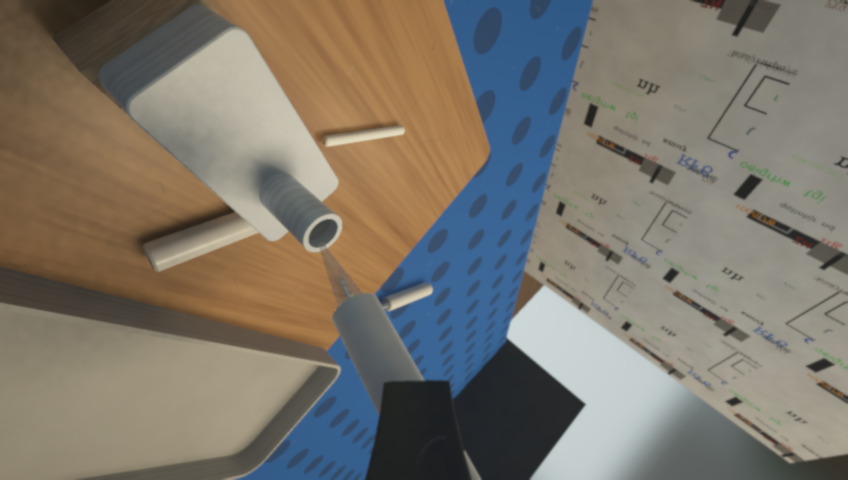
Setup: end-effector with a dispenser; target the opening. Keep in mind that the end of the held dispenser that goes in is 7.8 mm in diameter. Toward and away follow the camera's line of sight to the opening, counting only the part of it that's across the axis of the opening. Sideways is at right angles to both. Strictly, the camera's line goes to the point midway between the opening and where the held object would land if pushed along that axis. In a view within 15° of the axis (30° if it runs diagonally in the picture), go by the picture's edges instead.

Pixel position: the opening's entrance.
[323, 233]
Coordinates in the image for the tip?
[320, 244]
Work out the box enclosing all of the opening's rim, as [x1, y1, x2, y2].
[308, 218, 337, 247]
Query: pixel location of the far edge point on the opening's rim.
[330, 240]
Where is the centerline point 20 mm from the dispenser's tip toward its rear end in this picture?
[349, 297]
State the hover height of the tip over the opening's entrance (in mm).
7.8 mm
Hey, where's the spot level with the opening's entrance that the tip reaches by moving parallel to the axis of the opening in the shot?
[306, 230]
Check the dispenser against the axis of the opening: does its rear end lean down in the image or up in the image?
Down
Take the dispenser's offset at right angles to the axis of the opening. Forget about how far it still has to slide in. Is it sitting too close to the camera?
Yes
